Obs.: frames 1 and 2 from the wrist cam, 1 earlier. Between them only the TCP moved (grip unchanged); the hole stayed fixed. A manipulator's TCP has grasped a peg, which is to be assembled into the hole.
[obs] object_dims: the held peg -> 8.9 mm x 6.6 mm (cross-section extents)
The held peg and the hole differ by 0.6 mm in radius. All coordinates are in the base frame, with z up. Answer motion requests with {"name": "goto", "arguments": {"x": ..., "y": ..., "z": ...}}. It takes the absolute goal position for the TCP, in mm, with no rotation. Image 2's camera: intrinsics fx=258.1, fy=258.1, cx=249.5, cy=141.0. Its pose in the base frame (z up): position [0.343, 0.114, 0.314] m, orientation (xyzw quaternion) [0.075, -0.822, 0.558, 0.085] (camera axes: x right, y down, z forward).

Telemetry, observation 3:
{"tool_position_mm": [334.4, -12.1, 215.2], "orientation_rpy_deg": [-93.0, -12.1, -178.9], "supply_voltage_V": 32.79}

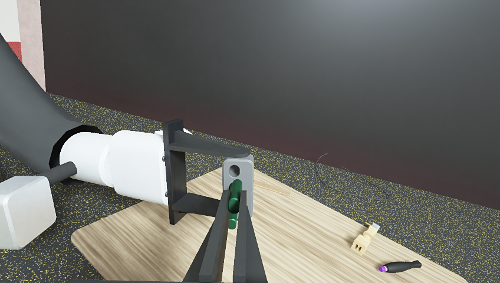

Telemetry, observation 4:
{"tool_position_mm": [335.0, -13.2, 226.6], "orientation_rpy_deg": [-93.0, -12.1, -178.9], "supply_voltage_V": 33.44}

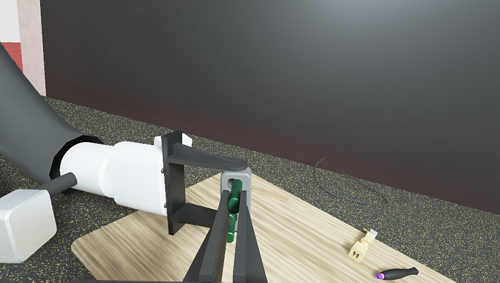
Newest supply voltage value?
33.44 V
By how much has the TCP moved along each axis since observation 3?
[0.6, -1.1, 11.4]
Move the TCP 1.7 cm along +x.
{"name": "goto", "arguments": {"x": 352.0, "y": -13.2, "z": 226.6}}
